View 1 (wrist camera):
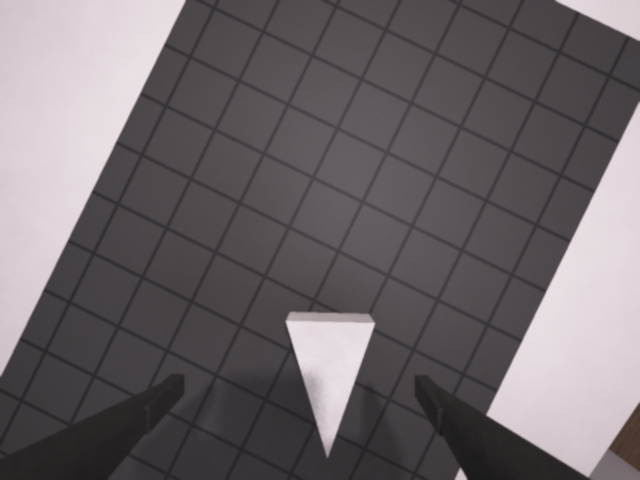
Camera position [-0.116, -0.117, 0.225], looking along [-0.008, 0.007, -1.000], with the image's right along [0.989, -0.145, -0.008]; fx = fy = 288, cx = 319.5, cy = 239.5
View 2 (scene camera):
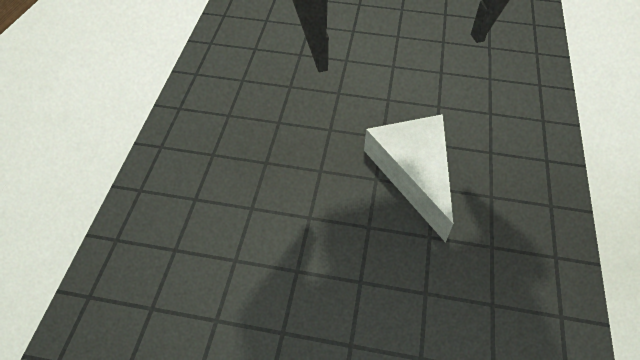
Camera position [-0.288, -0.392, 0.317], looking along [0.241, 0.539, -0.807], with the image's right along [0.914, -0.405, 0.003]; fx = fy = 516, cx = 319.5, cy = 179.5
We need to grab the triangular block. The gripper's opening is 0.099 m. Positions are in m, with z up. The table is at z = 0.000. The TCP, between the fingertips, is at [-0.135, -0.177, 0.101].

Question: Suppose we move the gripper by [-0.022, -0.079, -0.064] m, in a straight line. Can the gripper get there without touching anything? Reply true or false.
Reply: true

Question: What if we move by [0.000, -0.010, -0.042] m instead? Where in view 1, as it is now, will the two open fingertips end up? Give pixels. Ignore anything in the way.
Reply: [222, 365] and [394, 366]

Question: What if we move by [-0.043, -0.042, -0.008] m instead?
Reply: [115, 478] and [329, 479]

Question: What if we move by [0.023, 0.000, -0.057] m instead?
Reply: [263, 334] and [421, 335]

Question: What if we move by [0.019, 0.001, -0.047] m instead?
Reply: [254, 339] and [421, 340]

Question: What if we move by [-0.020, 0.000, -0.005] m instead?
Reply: [147, 384] and [367, 385]

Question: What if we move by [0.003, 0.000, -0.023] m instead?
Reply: [212, 360] and [405, 361]

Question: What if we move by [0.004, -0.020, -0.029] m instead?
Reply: [223, 394] and [410, 395]
